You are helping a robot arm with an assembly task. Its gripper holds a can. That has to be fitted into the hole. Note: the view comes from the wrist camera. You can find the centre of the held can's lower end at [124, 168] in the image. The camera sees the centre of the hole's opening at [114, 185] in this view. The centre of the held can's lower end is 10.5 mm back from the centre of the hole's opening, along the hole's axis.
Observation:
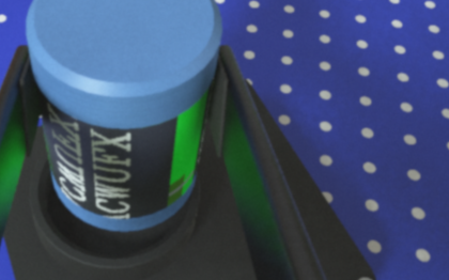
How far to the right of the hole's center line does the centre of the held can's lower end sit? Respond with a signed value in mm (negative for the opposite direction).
3
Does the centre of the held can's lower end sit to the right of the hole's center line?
yes
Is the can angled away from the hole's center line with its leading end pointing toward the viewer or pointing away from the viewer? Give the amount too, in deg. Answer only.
0 degrees
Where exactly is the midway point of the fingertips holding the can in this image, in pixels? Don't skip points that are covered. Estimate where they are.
[124, 80]
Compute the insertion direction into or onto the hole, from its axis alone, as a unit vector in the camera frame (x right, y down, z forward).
[0.00, 0.62, 0.79]
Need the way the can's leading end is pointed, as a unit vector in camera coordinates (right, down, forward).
[0.00, 0.62, 0.79]
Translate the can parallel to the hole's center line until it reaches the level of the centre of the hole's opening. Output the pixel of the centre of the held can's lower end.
[123, 185]
